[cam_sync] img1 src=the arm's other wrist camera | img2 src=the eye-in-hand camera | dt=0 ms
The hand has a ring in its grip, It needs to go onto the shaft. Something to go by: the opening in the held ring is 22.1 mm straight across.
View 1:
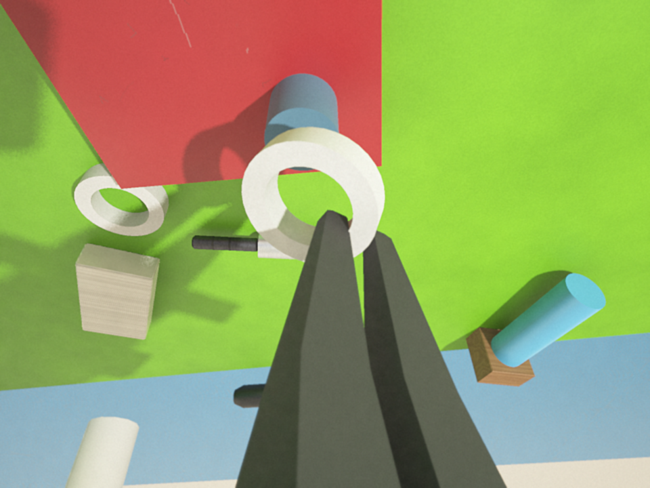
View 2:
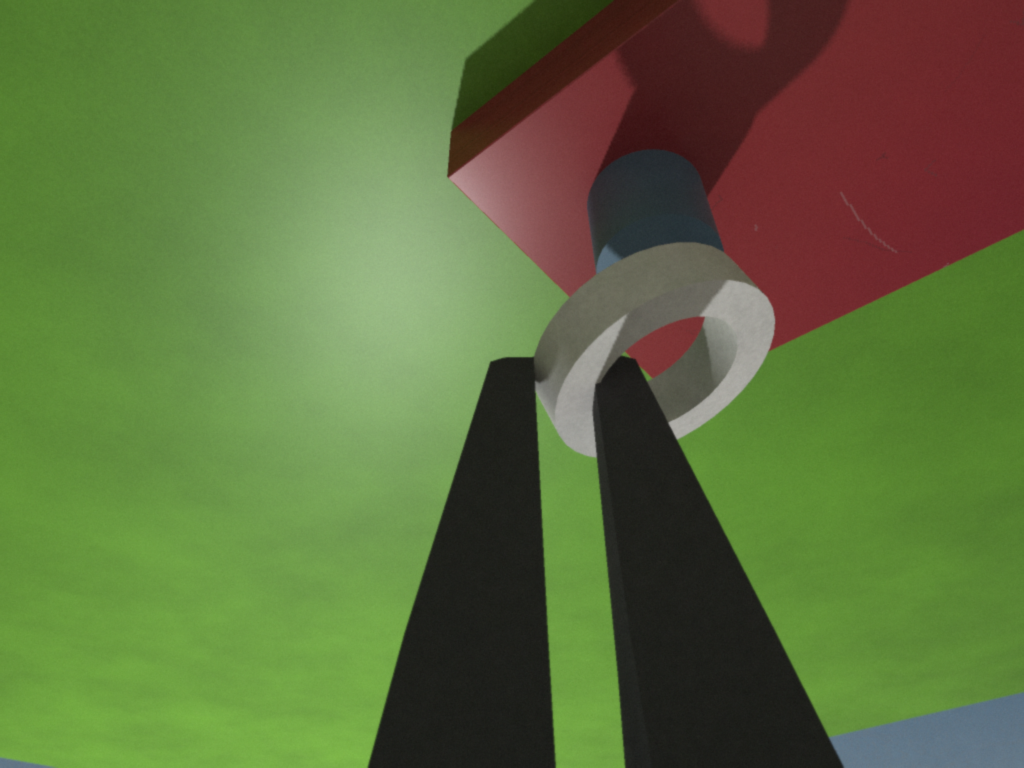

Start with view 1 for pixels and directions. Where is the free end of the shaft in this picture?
[301, 141]
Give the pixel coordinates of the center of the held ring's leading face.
[318, 191]
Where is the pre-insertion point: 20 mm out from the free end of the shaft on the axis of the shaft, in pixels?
[299, 190]
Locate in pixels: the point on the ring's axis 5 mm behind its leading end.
[312, 201]
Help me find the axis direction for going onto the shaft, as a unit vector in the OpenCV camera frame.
[-0.01, -0.75, 0.66]
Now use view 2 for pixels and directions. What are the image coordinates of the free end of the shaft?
[659, 266]
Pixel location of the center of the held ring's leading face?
[638, 338]
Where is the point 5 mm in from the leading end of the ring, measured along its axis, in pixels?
[655, 361]
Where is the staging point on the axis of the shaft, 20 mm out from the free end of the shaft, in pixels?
[680, 357]
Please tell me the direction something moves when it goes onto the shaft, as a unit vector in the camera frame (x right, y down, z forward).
[-0.01, -0.75, 0.66]
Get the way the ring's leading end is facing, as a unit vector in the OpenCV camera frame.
[-0.36, -0.70, 0.62]
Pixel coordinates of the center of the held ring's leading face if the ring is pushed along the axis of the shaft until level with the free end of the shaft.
[625, 265]
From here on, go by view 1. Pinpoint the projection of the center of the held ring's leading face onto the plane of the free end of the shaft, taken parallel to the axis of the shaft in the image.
[318, 151]
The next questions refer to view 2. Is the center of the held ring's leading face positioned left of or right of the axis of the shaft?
Left
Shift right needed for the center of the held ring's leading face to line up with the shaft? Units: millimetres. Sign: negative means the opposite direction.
5
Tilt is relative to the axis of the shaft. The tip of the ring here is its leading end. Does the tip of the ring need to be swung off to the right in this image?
Yes.
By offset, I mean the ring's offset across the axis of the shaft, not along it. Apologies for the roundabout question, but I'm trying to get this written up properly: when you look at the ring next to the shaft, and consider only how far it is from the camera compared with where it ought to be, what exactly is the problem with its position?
It's too close to the camera
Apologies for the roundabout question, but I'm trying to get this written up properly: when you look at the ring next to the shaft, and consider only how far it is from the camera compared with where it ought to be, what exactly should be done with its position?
Move it farther from the camera
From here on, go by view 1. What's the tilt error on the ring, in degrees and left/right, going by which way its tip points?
18° right
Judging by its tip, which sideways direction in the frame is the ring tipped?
Right
